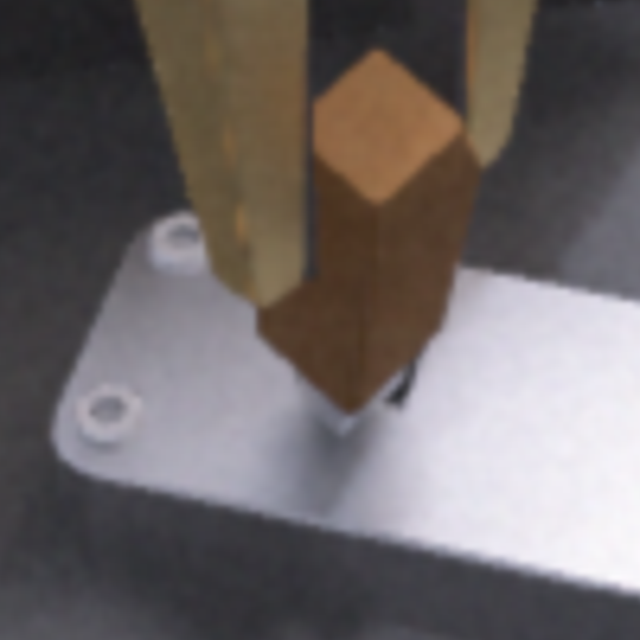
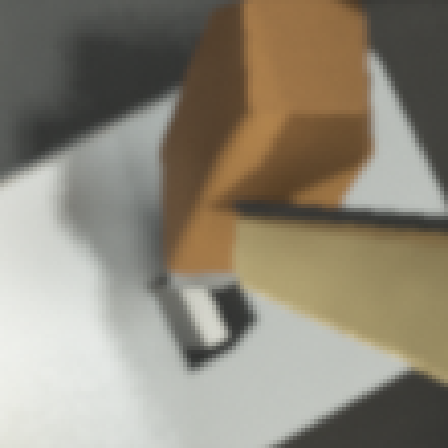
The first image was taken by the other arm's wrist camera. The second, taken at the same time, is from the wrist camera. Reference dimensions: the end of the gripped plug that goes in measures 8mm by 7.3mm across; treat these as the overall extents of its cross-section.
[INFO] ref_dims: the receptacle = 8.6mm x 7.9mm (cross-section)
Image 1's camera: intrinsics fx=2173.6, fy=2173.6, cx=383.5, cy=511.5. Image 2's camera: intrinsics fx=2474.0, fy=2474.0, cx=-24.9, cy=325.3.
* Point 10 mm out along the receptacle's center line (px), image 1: (375, 290)
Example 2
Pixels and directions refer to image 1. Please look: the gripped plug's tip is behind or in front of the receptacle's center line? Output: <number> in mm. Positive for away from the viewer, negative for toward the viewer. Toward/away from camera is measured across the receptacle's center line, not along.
-5
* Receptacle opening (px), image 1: (373, 364)
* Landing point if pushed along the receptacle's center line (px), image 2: (194, 248)
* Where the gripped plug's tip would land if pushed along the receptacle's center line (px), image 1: (342, 405)
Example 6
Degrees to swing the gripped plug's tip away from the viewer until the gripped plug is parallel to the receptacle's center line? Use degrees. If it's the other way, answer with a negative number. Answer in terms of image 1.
-18
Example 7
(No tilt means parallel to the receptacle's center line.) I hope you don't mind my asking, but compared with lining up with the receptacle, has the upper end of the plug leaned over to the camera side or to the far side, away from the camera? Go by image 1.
Camera side
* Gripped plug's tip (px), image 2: (208, 245)
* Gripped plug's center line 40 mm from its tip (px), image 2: (287, 91)
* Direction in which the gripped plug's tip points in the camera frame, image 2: [-0.05, 0.25, 0.97]
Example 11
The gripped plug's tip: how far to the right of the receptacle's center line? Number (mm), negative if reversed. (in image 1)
-3
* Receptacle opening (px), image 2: (206, 309)
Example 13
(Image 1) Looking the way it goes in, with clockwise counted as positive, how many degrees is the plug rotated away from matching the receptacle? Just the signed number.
+28
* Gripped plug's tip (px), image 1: (342, 381)
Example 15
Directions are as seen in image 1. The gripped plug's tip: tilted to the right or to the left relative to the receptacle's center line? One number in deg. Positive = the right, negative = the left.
-3
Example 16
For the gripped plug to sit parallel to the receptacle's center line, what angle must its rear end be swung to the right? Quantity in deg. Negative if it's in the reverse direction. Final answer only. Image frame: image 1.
-3
